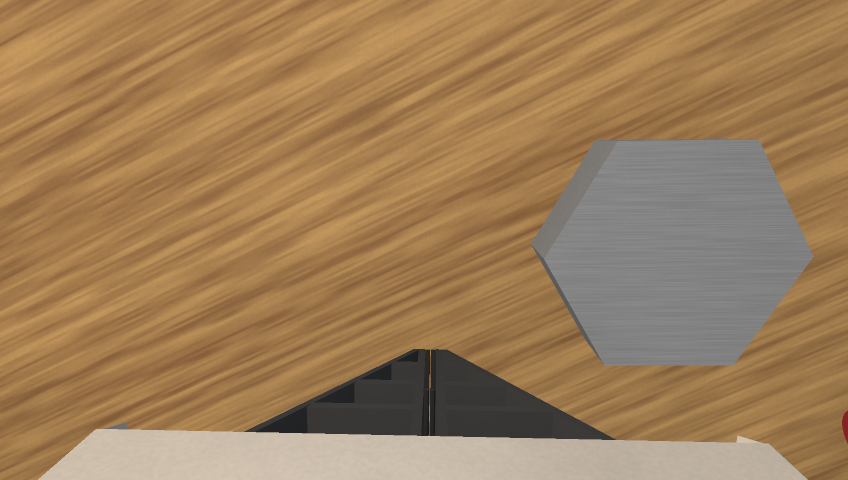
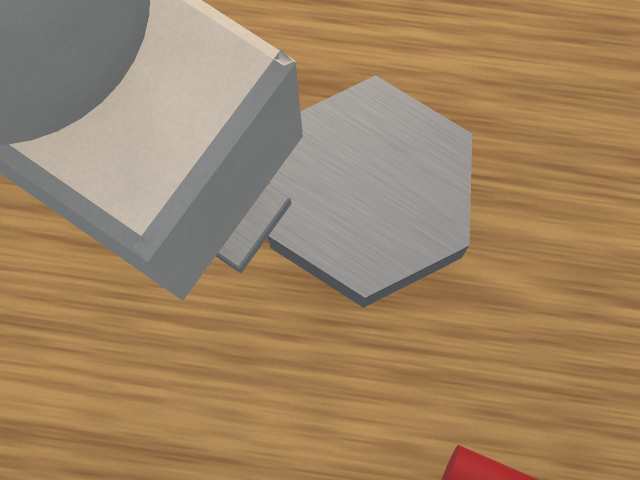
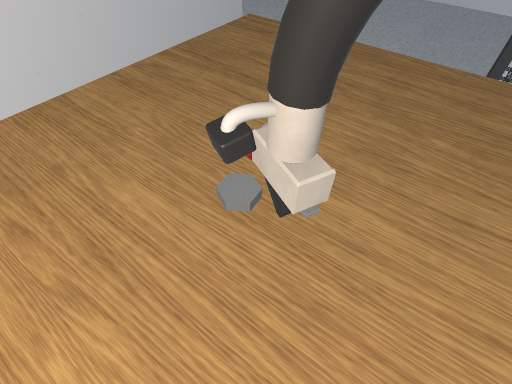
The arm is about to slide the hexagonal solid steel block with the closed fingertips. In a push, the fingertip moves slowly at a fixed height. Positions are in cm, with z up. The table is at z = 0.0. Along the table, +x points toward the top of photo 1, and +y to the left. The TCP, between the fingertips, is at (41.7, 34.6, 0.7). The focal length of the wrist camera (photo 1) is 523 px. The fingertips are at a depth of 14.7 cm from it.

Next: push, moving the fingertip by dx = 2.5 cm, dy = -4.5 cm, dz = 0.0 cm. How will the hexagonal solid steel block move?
It slides along with almost no turn.

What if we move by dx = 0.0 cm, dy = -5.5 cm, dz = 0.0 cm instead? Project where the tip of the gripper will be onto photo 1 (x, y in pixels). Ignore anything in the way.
(628, 375)

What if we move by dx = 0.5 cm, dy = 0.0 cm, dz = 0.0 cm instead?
(430, 356)
